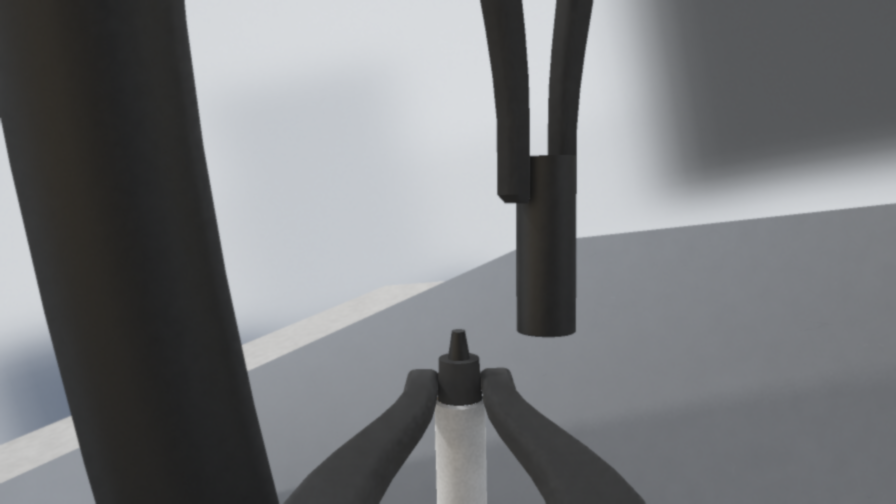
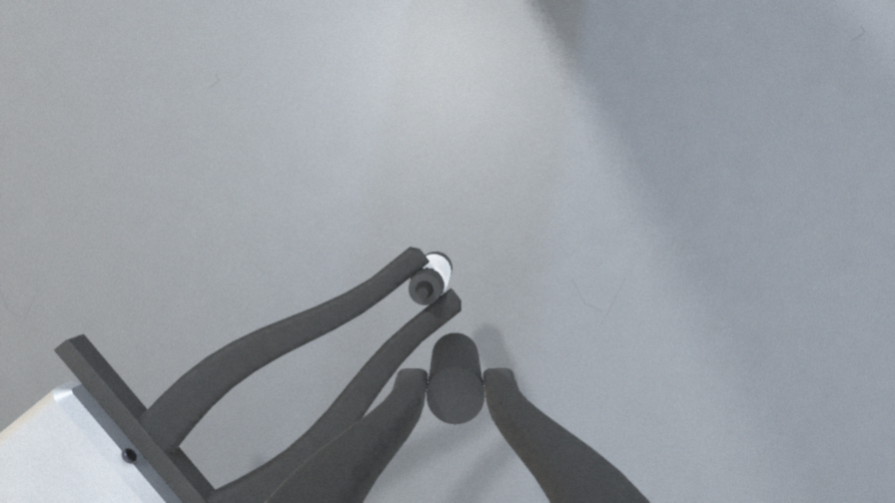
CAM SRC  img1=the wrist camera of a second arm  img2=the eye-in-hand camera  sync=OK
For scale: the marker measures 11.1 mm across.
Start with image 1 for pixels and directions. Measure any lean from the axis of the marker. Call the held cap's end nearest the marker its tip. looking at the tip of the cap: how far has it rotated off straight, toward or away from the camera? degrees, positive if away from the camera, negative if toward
-2.6°
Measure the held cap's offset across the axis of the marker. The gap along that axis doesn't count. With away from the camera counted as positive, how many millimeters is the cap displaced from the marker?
-2.7 mm
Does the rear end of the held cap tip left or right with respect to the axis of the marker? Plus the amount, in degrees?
0.3 deg right
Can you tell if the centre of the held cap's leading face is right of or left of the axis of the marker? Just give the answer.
right
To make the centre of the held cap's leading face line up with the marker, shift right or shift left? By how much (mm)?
21.0 mm left
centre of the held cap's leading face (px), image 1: (546, 331)
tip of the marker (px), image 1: (458, 330)
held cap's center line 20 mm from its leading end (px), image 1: (545, 247)
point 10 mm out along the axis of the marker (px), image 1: (457, 290)
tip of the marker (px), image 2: (422, 293)
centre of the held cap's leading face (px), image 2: (455, 355)
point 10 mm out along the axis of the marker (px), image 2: (419, 299)
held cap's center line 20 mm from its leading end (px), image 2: (455, 372)
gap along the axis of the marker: 0.5 mm
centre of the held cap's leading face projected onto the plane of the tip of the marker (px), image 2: (455, 354)
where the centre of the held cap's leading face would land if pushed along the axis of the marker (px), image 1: (546, 333)
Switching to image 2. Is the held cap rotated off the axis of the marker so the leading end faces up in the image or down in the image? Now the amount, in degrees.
1.2 deg down
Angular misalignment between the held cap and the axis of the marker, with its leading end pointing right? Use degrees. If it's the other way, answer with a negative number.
-2.3
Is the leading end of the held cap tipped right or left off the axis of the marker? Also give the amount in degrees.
2.3 deg left
